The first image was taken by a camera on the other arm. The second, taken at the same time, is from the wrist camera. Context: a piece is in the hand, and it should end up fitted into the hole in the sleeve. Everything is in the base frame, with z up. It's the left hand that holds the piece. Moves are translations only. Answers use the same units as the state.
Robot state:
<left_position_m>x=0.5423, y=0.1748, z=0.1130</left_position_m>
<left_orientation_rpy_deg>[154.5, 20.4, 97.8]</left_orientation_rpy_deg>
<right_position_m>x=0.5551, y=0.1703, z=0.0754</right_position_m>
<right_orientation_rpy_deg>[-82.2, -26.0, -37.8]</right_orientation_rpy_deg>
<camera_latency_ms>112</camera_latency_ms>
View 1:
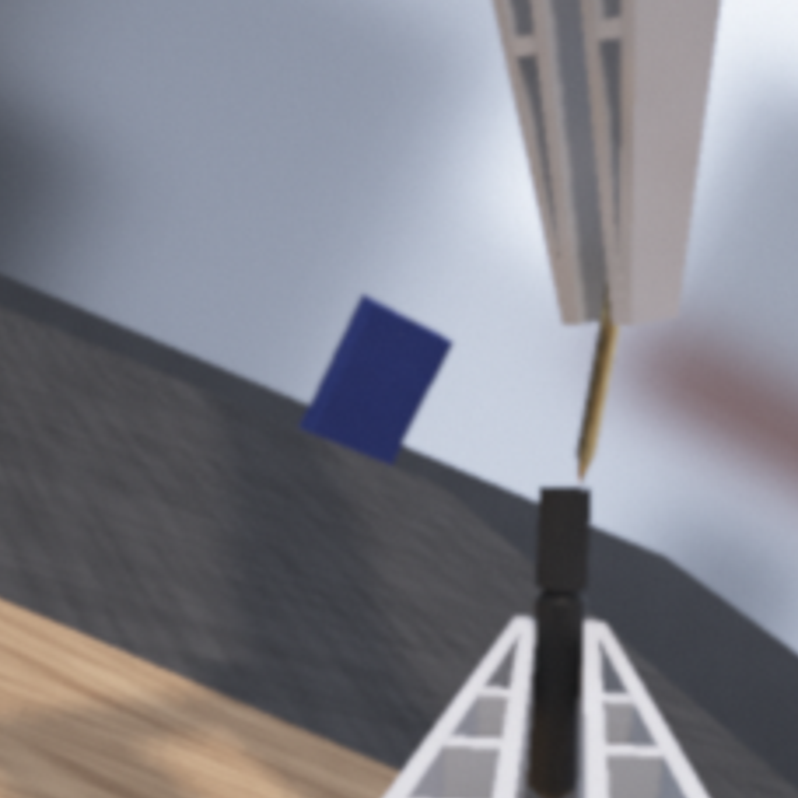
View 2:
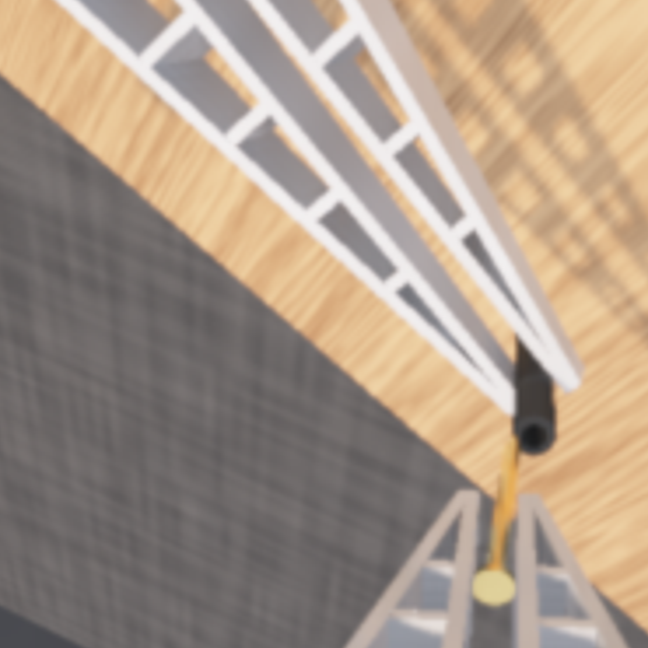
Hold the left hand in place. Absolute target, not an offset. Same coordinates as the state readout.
x=0.5423, y=0.1748, z=0.1130

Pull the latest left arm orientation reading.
[154.5, 20.4, 97.8]
